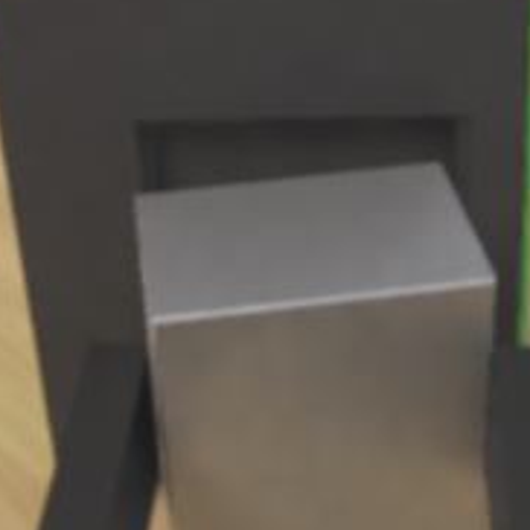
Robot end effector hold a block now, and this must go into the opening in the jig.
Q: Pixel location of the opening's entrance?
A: [310, 289]
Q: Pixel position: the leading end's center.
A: [293, 335]
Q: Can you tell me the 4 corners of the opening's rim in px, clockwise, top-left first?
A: [152, 134], [456, 129], [452, 429], [183, 428]
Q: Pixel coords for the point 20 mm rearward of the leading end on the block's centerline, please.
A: [323, 447]
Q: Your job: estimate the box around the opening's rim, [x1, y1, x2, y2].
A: [152, 129, 456, 429]
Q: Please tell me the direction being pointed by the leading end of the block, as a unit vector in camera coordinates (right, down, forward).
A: [-0.14, -0.51, 0.85]
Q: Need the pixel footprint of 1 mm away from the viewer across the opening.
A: 6.3
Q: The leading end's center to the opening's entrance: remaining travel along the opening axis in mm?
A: 14.7 mm
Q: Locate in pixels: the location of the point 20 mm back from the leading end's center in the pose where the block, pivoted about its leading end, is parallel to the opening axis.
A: [284, 449]
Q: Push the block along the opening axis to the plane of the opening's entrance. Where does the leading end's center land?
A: [299, 265]
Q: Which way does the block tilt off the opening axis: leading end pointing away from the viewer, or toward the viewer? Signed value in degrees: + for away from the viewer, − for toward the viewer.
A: 1
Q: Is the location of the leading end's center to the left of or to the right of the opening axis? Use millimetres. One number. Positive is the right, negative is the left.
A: -1.6
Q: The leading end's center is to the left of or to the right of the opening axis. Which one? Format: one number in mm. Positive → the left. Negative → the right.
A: 1.6
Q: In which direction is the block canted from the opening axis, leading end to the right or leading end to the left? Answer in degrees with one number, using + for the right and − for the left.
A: -12
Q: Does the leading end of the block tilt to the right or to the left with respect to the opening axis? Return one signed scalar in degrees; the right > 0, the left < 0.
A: -12
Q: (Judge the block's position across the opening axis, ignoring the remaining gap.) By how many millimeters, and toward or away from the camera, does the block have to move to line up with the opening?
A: 3.7 mm away from the camera.
